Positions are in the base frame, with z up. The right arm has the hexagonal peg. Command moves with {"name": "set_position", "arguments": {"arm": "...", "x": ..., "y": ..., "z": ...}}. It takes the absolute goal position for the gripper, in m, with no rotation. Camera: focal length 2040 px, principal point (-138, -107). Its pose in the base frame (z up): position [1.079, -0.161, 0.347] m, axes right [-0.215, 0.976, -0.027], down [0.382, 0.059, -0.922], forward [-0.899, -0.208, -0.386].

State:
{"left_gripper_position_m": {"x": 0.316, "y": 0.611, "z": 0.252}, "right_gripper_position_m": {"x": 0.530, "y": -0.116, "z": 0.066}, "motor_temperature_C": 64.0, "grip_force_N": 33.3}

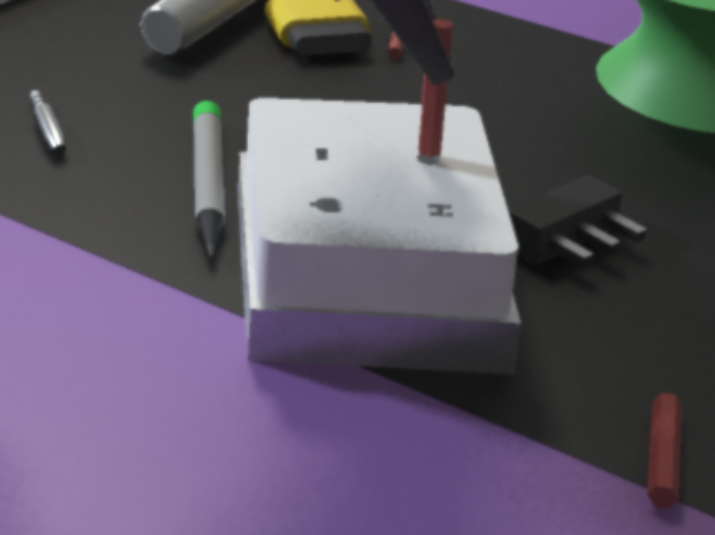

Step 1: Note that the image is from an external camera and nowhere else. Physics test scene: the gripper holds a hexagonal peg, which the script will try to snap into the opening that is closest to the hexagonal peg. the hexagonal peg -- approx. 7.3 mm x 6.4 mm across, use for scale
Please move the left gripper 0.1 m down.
{"name": "set_position", "arguments": {"arm": "left", "x": 0.316, "y": 0.611, "z": 0.152}}
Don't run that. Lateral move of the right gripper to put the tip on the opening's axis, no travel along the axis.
{"name": "set_position", "arguments": {"arm": "right", "x": 0.530, "y": -0.116, "z": 0.066}}
